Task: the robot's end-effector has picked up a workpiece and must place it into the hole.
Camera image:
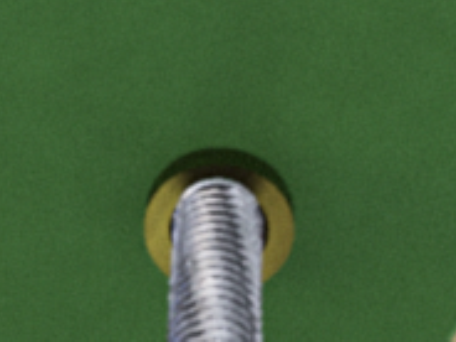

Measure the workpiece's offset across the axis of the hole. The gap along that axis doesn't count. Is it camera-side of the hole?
Yes.
